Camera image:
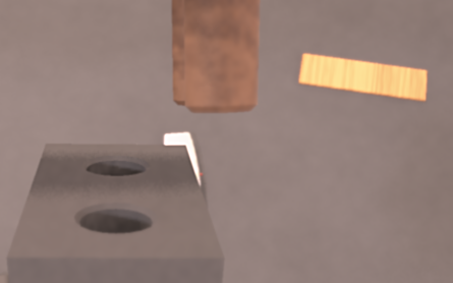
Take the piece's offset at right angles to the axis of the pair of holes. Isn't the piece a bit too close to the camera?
Yes
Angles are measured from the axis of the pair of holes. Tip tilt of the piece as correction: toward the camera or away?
As correction, the tip should be tilted 10° away from the camera.
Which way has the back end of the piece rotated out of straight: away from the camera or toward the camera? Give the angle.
Away from the camera, 10°
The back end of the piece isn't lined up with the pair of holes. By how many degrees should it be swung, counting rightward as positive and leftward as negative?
+3°
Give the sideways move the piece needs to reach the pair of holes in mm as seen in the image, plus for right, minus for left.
-10 mm
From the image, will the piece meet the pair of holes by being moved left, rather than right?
Yes
